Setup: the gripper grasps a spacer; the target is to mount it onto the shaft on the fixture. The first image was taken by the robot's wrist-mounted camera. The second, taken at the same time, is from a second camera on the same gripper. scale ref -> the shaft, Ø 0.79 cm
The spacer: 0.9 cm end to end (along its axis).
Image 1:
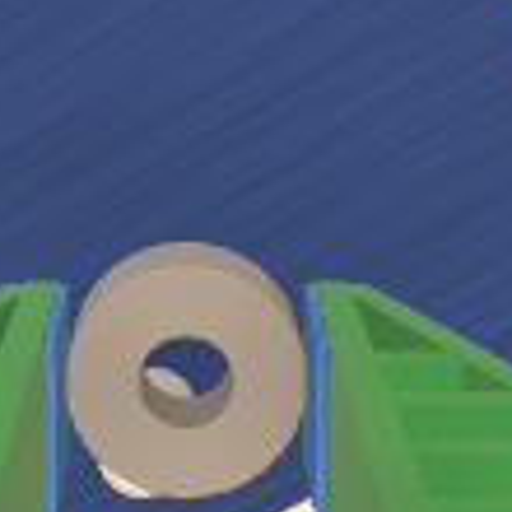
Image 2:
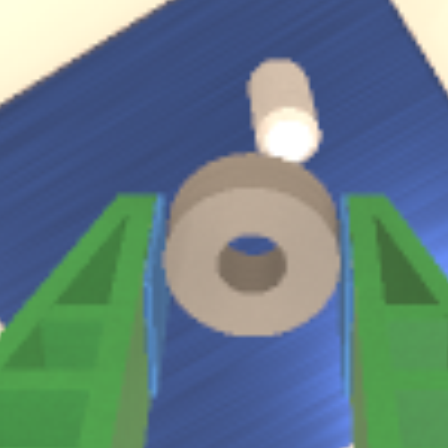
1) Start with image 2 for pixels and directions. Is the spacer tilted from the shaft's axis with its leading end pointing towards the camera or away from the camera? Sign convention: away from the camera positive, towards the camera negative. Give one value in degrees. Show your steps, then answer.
If it were straight, the spacer would be seen about 30° from end-on
It's seen about 31° from end-on
Its rear end leans 31 - 30 = 1° away from the camera, so its leading end points towards the camera
Answer: -1
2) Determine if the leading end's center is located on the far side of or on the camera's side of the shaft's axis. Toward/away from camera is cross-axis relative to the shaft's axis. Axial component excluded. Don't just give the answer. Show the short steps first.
Image 2: leading end at (253, 226), shaft at (288, 141)
Image 1: leading end at (186, 353), shaft at (138, 462)
Let g be the gap along the axis, d the offset away from image 2's camera, and s the offset to the right in image 2
s ≈ -6.0 mm
In image 2 it looks 9.7 mm out along the axis: 0.45 g + 0.89 d + 0.03 s = 9.7
In image 1 it looks -10.7 mm out along the axis: 0.36 g - 0.85 d + 0.38 s = -10.7
Solving: g = 1.3 mm, d = 10.5 mm
Answer: Far side
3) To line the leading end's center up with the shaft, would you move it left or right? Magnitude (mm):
Right, 6.0 mm
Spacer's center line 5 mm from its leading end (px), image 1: (186, 369)
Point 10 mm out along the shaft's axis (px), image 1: (126, 501)
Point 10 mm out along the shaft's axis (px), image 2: (296, 179)
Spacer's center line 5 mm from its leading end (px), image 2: (252, 247)
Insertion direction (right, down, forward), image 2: [-0.08, -0.50, 0.86]
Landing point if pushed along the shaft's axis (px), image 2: (252, 221)
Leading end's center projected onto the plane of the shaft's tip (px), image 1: (187, 349)
